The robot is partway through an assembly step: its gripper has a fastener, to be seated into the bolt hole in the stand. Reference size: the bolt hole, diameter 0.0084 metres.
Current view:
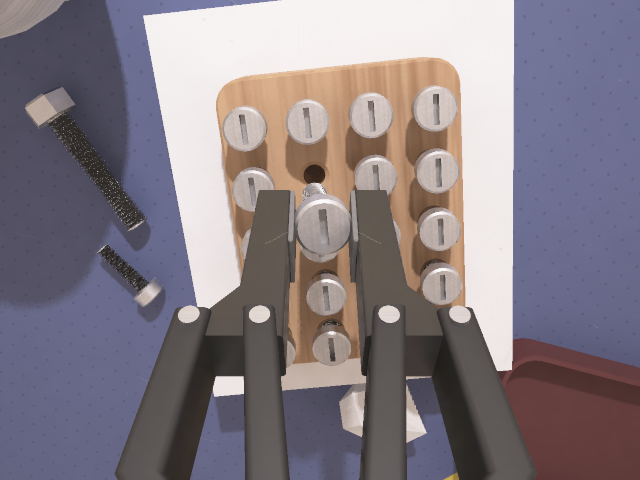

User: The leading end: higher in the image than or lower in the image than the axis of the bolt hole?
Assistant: Higher
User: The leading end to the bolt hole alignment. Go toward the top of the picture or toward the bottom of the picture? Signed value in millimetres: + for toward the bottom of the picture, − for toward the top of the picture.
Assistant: 2
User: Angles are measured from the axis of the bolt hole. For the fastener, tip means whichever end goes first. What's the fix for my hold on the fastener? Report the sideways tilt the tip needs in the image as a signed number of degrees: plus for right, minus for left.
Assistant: 4.2°
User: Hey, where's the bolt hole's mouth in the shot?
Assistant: (314, 176)
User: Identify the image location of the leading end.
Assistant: (314, 194)
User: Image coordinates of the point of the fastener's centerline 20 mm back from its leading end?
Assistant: (319, 211)
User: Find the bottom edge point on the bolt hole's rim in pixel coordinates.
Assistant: (314, 186)
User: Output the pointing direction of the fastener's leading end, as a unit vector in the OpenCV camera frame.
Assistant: [-0.07, -0.31, 0.95]
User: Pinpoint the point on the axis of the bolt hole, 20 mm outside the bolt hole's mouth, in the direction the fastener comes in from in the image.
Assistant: (314, 188)
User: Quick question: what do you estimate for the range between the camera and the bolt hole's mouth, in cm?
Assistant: 21.7 cm
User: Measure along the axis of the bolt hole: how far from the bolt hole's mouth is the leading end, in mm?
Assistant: Can't tell exactly when looking along the axis: roughly 25 to 48 mm. A look from the side would help.
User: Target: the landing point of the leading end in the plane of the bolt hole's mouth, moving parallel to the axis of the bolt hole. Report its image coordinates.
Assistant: (314, 170)
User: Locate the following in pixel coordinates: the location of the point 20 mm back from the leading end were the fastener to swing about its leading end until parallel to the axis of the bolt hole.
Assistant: (314, 211)
